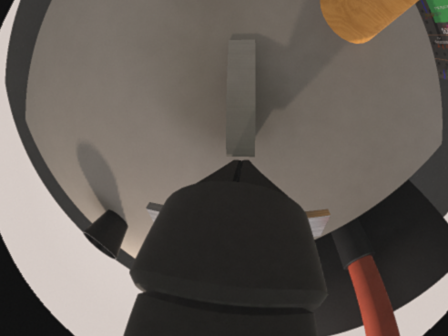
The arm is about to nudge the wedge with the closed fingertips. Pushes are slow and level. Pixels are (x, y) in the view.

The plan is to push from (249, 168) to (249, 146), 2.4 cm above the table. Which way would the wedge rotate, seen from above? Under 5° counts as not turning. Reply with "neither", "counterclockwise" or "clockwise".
neither
